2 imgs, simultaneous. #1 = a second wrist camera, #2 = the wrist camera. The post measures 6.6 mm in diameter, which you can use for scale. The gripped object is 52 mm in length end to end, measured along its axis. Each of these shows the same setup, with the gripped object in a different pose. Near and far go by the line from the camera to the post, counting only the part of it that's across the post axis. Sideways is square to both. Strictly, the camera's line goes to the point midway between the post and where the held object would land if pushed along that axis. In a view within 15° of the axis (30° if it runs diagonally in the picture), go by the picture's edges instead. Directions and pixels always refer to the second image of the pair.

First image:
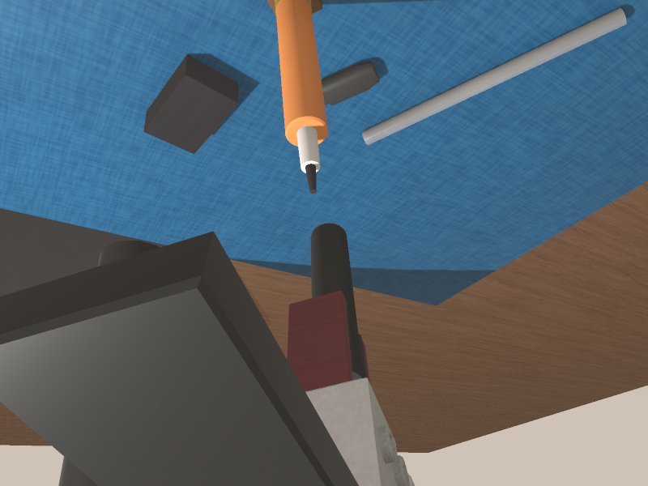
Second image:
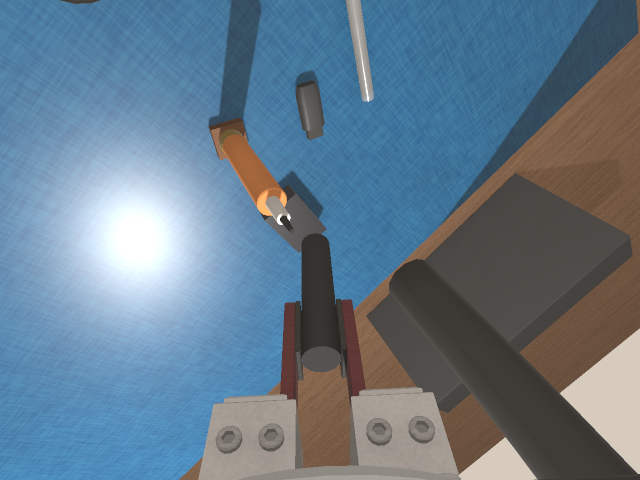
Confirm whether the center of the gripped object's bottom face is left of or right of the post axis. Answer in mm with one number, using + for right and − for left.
4.4
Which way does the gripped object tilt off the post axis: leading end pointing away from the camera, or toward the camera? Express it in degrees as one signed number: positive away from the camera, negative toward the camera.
12
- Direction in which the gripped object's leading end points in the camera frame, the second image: [-0.03, -0.58, 0.81]

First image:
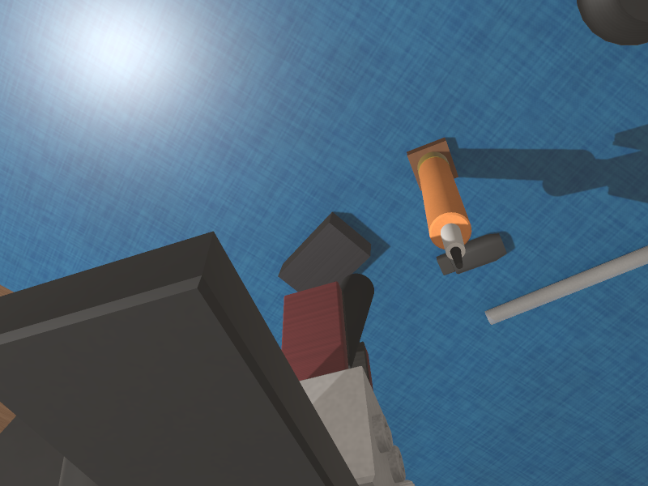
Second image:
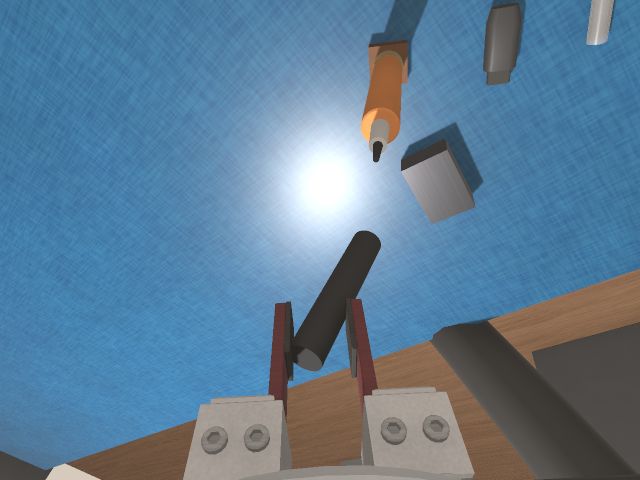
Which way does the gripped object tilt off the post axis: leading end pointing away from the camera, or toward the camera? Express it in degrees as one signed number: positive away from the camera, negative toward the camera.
-1
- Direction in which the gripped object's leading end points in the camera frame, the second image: [0.41, -0.61, 0.68]

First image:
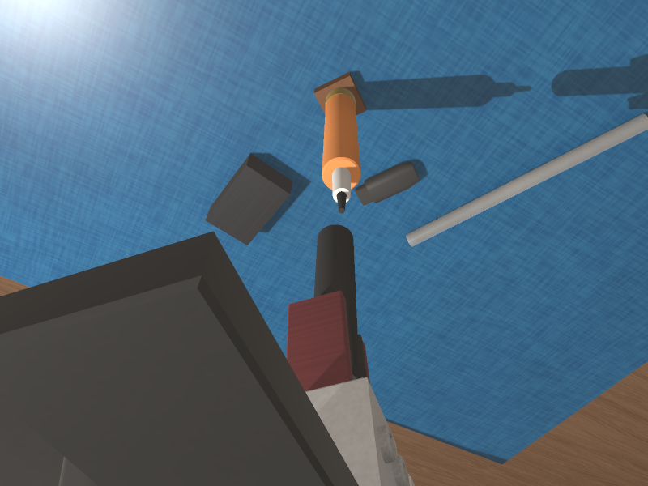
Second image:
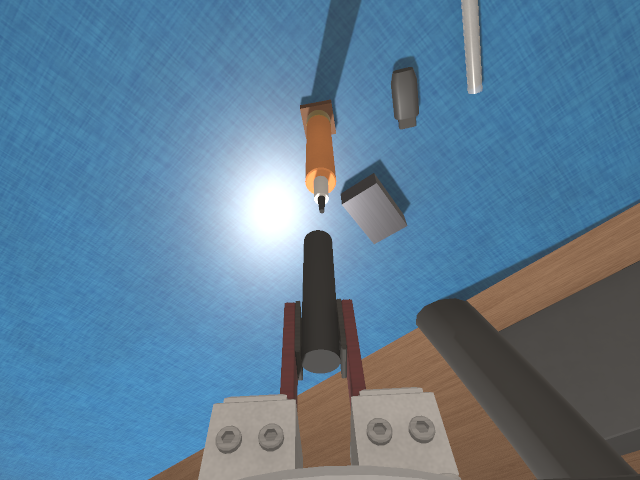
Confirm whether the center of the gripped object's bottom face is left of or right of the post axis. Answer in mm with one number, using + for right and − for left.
-1.8
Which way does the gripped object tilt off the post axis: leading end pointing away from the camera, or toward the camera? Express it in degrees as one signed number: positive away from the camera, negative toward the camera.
0
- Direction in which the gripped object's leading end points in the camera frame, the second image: [-0.01, -0.62, 0.78]

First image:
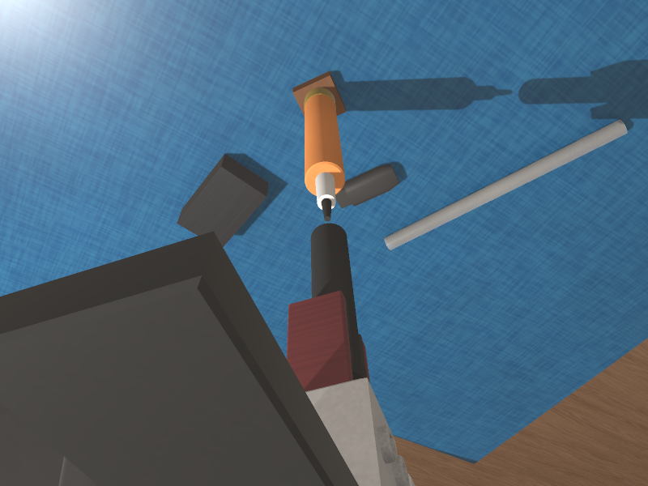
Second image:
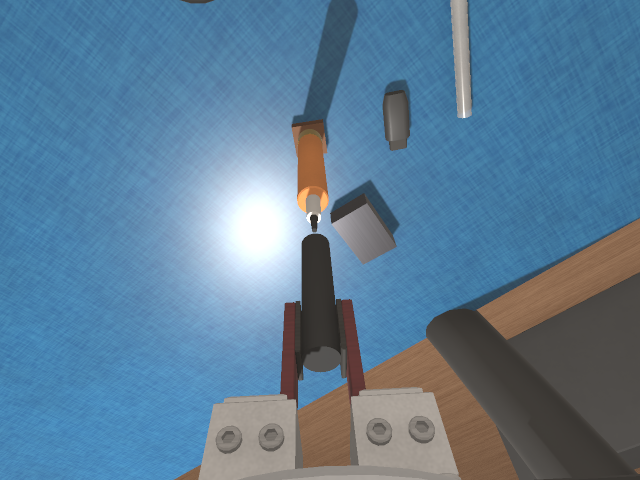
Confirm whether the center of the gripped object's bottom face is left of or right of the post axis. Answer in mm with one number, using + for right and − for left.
0.0
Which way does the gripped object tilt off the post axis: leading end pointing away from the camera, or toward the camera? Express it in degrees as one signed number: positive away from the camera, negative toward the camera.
0
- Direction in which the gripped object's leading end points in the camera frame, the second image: [-0.03, -0.58, 0.81]

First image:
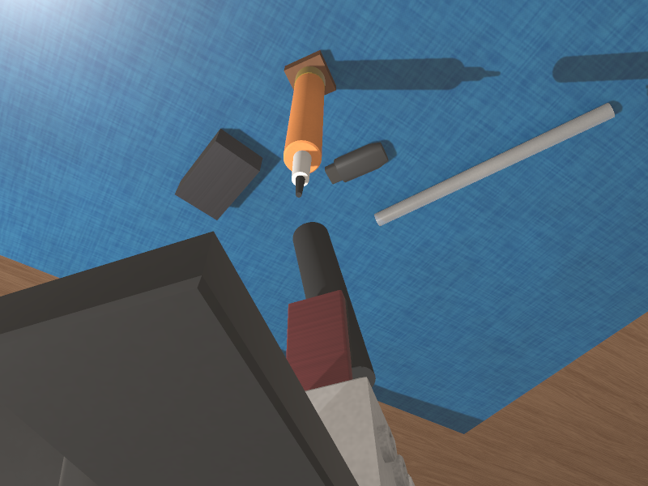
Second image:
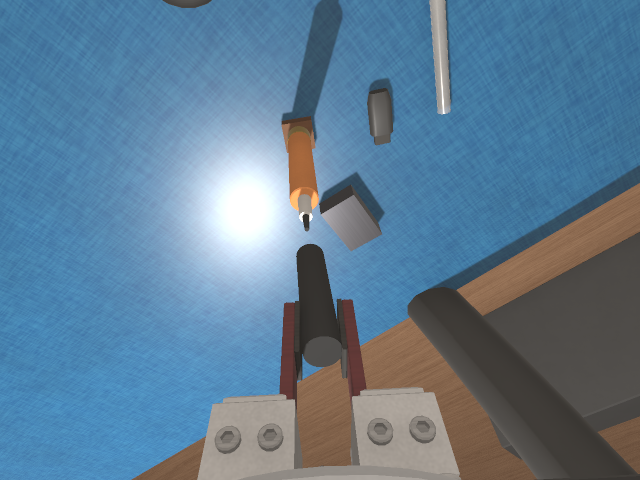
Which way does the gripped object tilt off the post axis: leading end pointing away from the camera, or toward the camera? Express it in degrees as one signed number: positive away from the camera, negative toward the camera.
11
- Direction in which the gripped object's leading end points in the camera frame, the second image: [-0.08, -0.46, 0.88]
